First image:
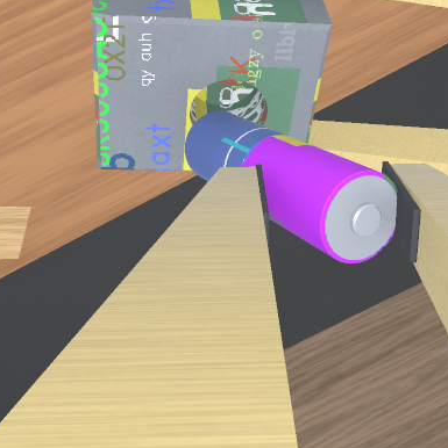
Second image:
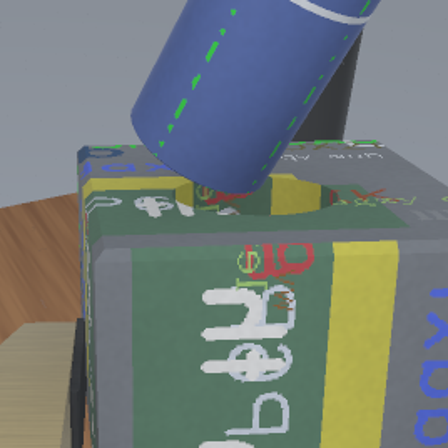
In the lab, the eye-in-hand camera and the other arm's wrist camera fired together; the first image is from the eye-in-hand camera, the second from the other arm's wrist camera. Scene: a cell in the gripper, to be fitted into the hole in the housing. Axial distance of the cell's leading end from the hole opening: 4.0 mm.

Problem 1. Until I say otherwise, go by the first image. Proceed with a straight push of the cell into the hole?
No. Tilt the cell's rear end 24° to the left and 21° further from the camera, pivoting on its tip. Move the cell 3.3 mm to the right and 4.7 mm nearer to the camera. Then push it straight in.
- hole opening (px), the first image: (228, 112)
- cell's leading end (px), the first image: (216, 145)
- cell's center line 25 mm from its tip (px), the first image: (277, 176)
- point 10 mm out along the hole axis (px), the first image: (233, 143)
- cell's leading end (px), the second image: (197, 148)
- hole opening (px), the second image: (254, 194)
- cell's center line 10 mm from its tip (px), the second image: (248, 57)
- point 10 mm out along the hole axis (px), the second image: (259, 85)
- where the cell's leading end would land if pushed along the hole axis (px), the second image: (196, 190)
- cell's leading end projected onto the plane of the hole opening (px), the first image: (215, 133)

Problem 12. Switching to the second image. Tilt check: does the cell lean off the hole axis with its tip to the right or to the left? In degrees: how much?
27° left
